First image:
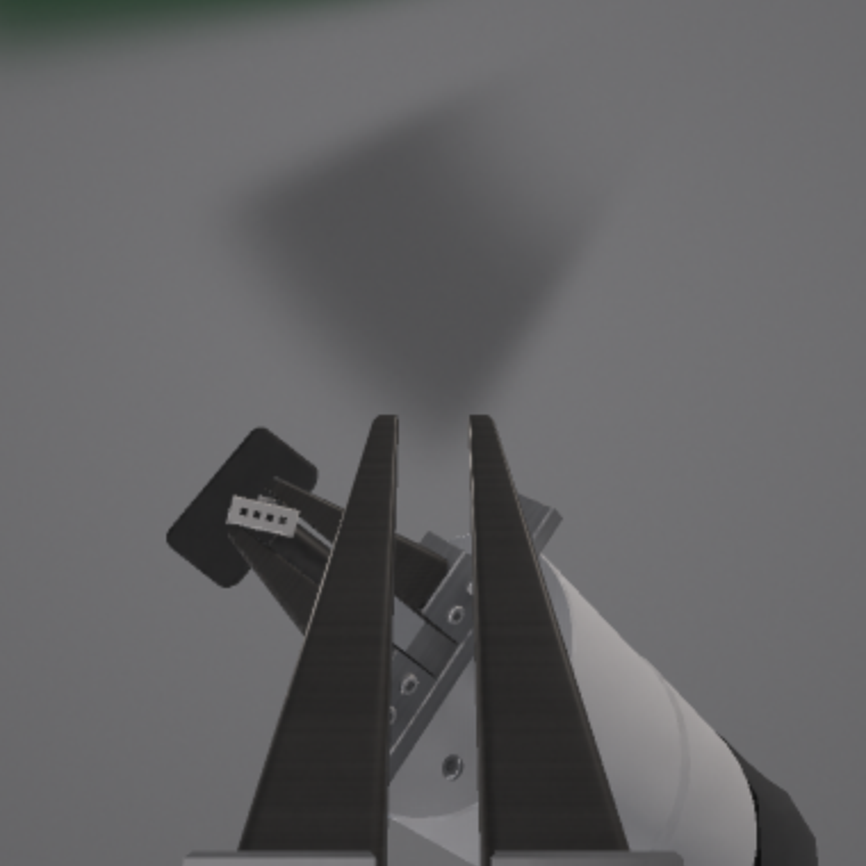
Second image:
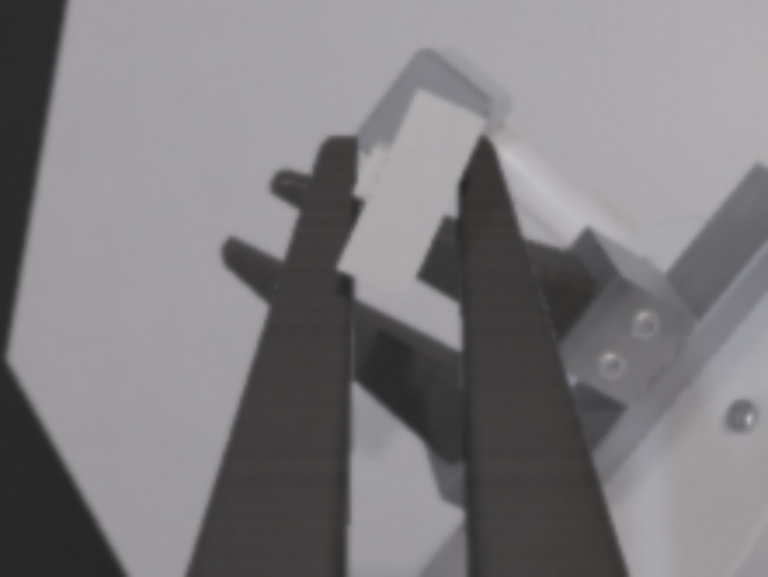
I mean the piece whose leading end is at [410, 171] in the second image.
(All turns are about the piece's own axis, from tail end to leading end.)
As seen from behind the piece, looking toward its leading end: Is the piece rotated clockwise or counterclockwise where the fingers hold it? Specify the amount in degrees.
clockwise, 24°
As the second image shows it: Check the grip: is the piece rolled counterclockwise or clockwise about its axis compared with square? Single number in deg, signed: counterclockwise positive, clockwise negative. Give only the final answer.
-24
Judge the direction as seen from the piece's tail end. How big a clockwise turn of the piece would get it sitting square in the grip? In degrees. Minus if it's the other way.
-24
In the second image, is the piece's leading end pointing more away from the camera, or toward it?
away
